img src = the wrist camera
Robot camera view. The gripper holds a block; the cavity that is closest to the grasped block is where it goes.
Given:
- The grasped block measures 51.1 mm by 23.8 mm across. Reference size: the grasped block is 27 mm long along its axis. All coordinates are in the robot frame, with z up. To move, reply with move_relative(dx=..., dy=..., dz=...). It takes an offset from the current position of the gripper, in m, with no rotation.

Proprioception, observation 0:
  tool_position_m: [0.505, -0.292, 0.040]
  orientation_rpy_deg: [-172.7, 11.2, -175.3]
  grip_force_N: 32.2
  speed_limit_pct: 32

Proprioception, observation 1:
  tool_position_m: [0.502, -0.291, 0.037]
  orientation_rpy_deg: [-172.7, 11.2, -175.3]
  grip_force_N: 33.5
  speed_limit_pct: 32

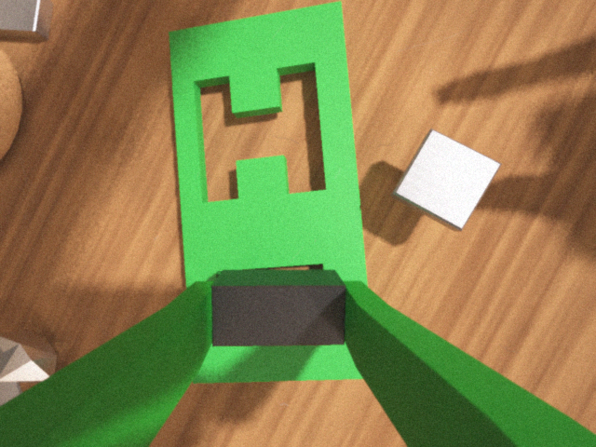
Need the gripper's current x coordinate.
0.502

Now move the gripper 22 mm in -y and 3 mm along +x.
move_relative(dx=0.003, dy=-0.022, dz=0.000)

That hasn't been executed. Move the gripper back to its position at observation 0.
move_relative(dx=0.003, dy=-0.001, dz=0.003)
